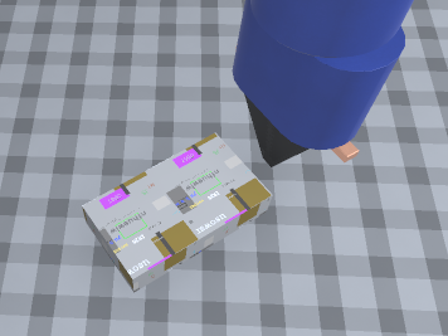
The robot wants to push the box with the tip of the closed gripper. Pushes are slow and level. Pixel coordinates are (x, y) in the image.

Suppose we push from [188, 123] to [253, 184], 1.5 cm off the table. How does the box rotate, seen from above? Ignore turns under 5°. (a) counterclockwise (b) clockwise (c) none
b
